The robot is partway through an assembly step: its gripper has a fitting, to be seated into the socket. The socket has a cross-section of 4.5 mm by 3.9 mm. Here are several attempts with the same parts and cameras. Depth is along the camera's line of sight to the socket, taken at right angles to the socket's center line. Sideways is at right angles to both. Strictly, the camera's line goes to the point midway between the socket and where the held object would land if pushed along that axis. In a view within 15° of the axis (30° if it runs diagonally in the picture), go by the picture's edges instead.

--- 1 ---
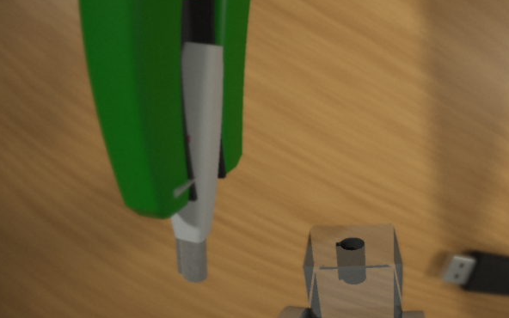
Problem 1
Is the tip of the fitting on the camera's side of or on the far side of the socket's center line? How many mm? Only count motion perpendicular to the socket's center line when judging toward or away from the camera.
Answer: camera's side, 4.3 mm
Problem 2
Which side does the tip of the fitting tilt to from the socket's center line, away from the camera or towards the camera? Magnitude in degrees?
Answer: towards, 1°

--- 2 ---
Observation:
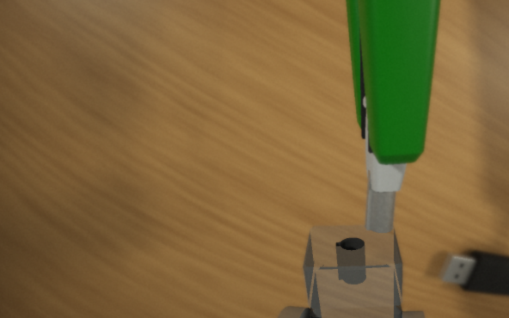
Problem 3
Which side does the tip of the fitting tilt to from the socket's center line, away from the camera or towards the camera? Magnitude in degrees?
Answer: towards, 5°

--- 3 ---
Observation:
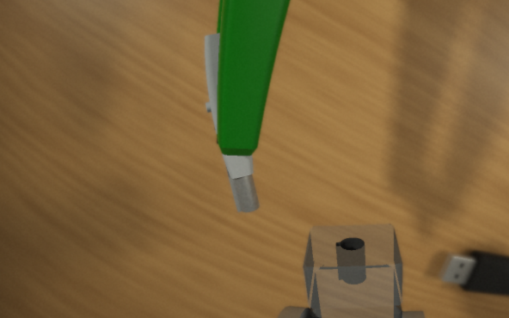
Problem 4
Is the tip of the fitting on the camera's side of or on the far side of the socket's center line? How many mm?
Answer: far side, 11.9 mm
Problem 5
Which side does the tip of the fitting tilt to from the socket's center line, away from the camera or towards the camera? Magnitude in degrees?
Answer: towards, 2°

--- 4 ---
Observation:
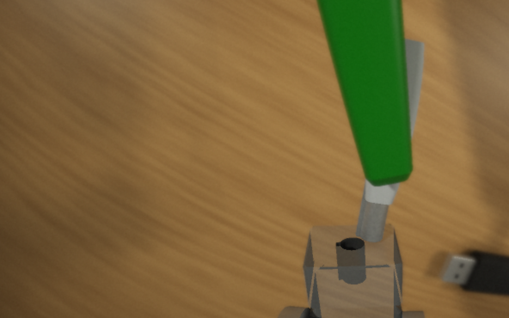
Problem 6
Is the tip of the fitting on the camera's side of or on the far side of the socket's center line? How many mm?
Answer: far side, 1.0 mm
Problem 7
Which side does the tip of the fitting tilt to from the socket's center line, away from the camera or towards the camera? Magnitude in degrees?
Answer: towards, 3°

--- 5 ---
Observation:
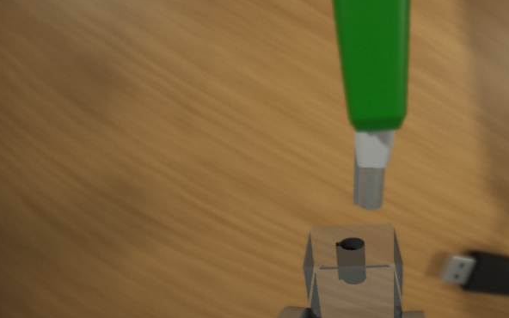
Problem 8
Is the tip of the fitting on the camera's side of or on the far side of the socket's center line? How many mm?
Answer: camera's side, 1.4 mm
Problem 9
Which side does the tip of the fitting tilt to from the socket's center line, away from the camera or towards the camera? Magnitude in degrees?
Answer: away, 5°

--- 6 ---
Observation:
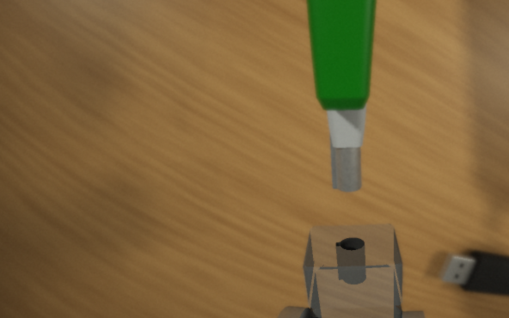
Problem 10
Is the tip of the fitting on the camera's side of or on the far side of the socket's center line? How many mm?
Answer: 0.0 mm
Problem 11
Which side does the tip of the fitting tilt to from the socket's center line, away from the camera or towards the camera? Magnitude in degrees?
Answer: 0°

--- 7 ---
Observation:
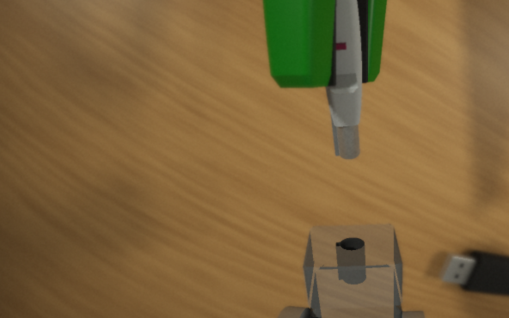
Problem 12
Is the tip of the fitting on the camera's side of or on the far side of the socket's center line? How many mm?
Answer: far side, 10.0 mm
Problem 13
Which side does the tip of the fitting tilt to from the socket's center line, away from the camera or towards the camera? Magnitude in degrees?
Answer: away, 18°

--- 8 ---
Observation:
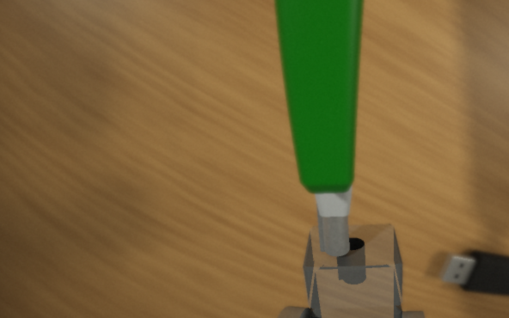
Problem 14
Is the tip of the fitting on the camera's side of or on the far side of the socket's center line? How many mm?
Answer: camera's side, 3.0 mm
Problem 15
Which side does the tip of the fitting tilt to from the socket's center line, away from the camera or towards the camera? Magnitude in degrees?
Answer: 0°
